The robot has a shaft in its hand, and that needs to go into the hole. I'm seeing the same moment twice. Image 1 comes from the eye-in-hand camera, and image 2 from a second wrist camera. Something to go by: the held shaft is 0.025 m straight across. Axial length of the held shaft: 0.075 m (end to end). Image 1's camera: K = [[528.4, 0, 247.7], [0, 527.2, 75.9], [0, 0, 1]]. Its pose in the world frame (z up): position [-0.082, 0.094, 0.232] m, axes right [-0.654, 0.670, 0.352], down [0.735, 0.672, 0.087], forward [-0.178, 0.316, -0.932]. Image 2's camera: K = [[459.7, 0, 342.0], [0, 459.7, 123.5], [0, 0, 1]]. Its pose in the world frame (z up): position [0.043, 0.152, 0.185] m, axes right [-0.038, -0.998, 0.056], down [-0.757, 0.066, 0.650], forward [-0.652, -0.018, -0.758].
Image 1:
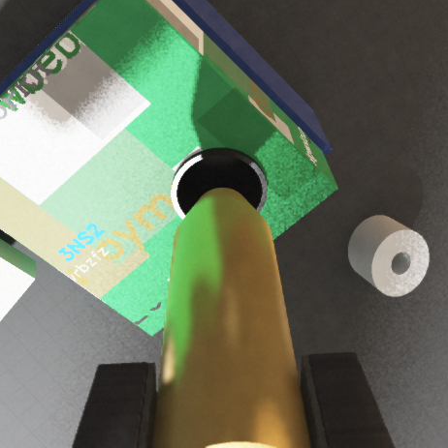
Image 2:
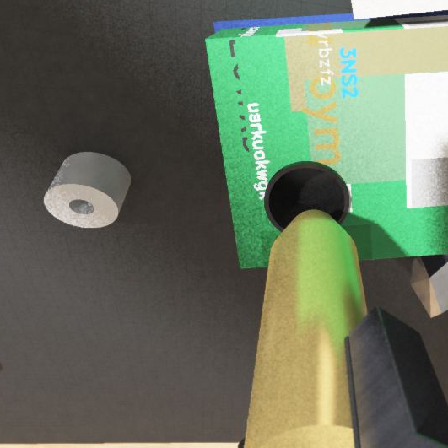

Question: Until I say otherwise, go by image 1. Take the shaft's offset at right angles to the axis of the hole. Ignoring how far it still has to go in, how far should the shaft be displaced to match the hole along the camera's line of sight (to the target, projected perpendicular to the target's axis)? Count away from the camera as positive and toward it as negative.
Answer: +3.4 mm

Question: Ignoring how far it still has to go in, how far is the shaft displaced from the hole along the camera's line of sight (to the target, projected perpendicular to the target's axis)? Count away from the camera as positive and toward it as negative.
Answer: -3.4 mm

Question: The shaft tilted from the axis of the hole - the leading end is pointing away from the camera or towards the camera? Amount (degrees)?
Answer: away, 1.8°

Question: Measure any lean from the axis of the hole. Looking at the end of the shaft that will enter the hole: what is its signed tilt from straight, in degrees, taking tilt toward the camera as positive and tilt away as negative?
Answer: -1.8°

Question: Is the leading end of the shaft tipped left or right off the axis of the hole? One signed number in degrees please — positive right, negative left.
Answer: 0.7

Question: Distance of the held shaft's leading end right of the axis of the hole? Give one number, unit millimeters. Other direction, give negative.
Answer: 0.3
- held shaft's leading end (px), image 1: [221, 210]
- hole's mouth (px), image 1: [219, 193]
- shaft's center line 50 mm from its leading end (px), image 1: [227, 361]
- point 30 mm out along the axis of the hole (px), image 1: [223, 260]
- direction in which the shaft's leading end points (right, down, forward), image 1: [-0.07, -0.33, 0.94]
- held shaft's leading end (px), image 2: [313, 230]
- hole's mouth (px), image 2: [306, 202]
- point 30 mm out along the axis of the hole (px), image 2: [303, 254]
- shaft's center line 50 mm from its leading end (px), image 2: [315, 358]
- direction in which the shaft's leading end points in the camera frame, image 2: [-0.07, -0.33, 0.94]
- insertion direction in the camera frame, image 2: [-0.04, -0.32, 0.95]
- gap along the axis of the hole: 13.7 mm
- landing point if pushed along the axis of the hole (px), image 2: [314, 208]
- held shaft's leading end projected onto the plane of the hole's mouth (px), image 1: [220, 183]

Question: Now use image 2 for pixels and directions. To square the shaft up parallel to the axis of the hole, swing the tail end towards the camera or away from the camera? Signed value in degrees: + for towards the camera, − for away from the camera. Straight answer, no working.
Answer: 0.4

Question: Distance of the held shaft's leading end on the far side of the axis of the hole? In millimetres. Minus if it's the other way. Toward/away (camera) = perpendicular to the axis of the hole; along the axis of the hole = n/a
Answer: 2.1
